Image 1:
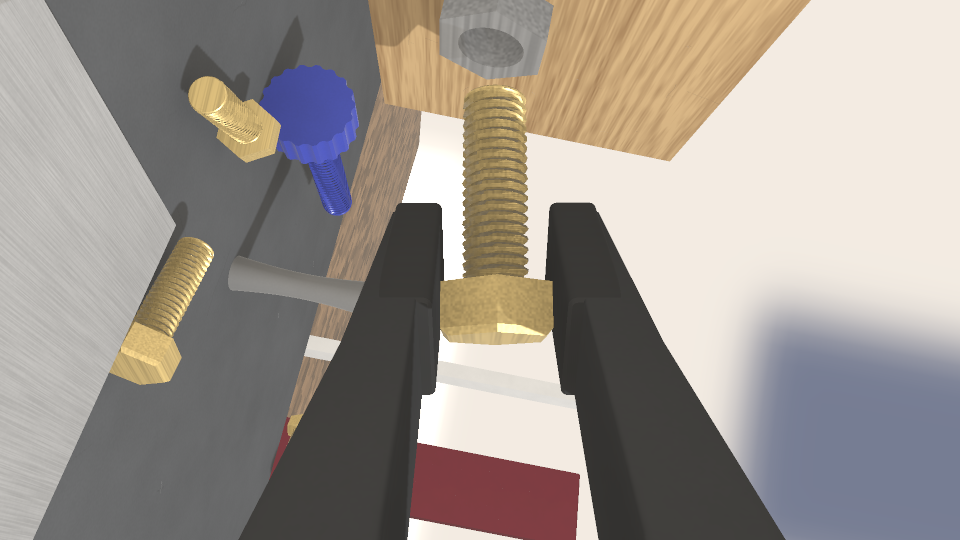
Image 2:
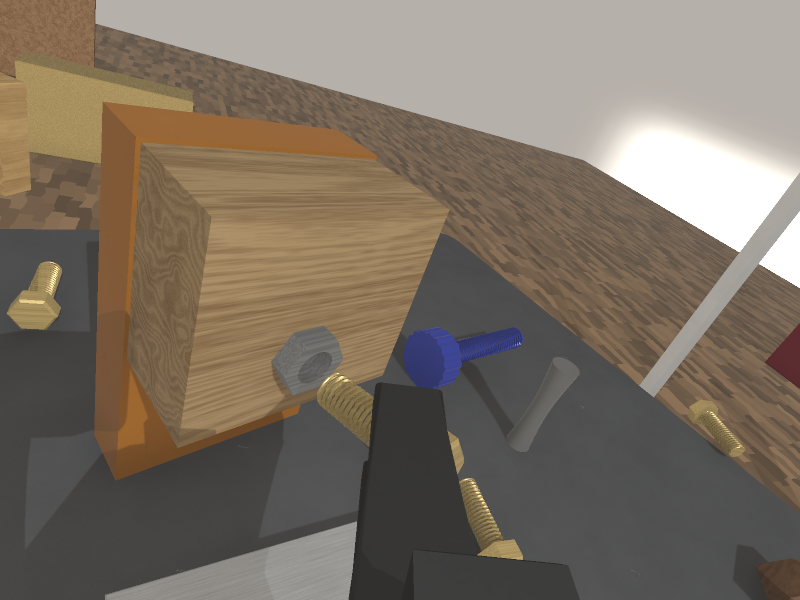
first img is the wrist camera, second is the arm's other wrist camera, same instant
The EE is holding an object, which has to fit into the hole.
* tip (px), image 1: [494, 99]
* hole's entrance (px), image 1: [490, 48]
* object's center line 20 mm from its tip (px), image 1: [495, 200]
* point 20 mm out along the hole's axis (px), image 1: [471, 140]
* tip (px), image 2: [331, 388]
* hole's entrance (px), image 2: [315, 367]
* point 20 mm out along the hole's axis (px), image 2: [351, 409]
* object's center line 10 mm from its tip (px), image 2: [352, 405]
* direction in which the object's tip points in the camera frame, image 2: [-0.70, -0.40, 0.59]
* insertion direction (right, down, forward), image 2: [-0.64, -0.56, 0.52]
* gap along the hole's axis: 12.2 mm
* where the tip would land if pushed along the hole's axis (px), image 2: [309, 363]
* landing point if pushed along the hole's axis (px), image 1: [506, 42]

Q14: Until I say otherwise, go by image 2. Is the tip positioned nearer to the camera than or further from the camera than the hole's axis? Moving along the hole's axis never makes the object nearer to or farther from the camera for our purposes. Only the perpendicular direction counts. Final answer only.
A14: nearer

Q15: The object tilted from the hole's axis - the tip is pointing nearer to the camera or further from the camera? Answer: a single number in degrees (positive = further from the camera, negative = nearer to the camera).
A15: 7.8

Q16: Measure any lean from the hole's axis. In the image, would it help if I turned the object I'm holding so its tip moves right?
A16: Yes
